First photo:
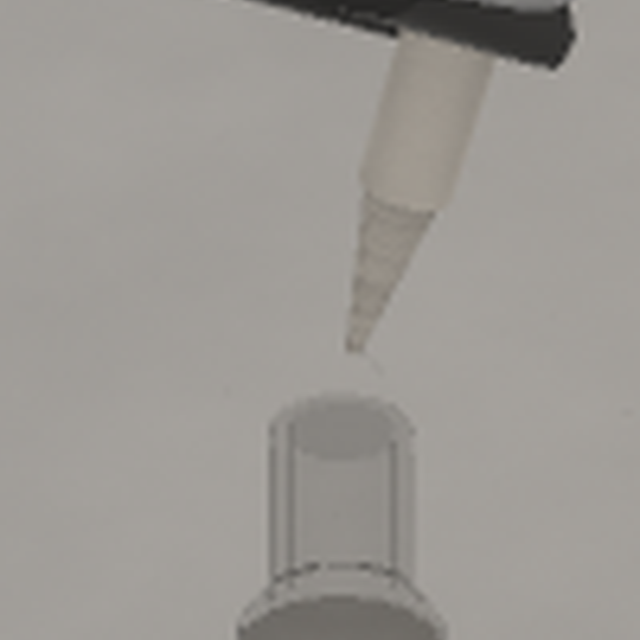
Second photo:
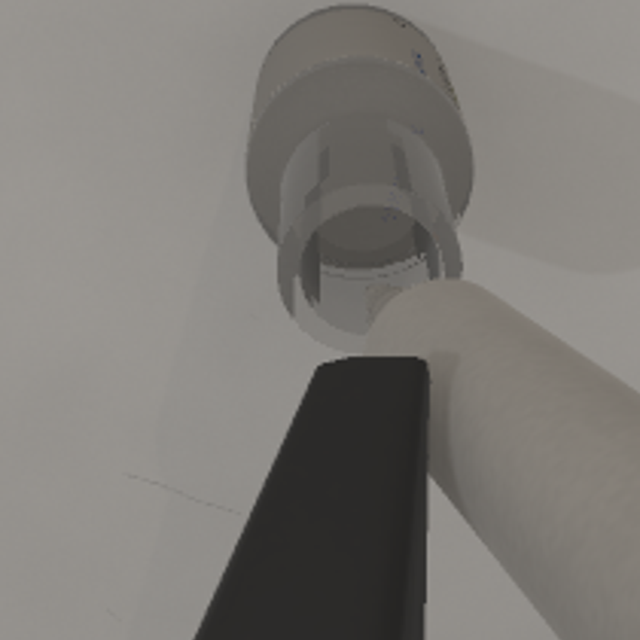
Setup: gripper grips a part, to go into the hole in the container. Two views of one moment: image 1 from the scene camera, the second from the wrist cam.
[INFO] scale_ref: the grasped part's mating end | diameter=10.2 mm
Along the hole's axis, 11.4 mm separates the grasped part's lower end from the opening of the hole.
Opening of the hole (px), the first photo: (342, 431)
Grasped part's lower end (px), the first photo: (353, 350)
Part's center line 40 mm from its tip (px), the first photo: (436, 85)
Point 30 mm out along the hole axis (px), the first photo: (343, 233)
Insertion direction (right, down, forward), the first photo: [-0.01, 0.85, 0.53]
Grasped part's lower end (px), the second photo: (374, 294)
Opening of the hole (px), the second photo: (370, 271)
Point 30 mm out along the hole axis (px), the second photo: (383, 407)
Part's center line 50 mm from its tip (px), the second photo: (545, 453)
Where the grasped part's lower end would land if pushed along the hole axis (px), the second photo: (369, 251)
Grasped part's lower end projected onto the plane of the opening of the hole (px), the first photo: (352, 424)
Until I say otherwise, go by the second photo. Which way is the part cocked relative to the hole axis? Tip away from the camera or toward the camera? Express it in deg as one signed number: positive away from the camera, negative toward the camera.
+10
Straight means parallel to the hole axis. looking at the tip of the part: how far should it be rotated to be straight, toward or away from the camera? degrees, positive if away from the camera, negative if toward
-10°
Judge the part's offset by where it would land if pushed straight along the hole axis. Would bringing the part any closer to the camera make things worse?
Yes
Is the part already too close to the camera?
Yes
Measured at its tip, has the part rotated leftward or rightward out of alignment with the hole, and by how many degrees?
Leftward, 11°
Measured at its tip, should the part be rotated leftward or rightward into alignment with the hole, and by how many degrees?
Rightward, 11°
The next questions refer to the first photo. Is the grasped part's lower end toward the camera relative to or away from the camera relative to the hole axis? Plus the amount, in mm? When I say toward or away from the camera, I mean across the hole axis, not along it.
Away, 1.7 mm
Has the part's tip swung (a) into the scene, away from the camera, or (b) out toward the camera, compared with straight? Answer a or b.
b
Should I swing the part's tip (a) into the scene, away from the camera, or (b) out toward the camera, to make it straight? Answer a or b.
a
